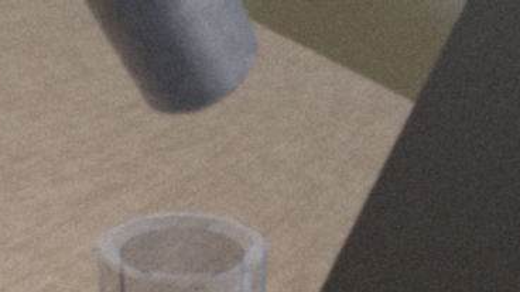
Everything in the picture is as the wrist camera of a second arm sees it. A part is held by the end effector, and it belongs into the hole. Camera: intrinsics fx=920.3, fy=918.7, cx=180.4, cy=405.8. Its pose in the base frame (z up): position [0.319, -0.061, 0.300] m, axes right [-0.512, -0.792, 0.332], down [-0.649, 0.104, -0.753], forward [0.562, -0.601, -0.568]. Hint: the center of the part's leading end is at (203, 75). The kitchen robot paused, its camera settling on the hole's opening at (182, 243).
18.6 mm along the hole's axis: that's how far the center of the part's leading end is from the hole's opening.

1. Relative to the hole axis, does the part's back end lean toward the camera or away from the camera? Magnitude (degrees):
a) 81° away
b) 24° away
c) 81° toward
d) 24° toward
d
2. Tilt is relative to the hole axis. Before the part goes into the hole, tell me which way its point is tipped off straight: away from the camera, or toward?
Away
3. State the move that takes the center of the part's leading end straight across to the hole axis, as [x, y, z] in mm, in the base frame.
[-0.2, 2.6, -0.6]
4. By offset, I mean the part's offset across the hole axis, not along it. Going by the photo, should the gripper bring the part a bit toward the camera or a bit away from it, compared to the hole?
A bit toward the camera, 2 mm.
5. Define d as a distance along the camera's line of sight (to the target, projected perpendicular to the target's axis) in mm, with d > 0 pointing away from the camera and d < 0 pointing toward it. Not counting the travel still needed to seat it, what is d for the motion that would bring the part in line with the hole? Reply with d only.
-2
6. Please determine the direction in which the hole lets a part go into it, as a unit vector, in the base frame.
[-0.23, -0.24, -0.94]
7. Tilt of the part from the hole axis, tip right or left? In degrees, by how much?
right, 25°
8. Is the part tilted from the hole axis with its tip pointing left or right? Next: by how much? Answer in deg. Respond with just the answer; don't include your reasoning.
right, 25°
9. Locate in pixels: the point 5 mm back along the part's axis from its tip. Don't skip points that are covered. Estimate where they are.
(184, 38)
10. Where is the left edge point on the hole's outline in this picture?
(119, 242)
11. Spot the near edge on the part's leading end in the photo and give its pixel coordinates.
(212, 105)
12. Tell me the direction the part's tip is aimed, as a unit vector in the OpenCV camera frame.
[0.43, 0.50, 0.76]
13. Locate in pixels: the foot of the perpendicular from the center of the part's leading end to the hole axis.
(183, 79)
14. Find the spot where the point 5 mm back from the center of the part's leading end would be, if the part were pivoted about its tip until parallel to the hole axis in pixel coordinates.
(204, 25)
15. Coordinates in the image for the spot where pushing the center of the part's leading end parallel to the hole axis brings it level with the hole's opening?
(200, 237)
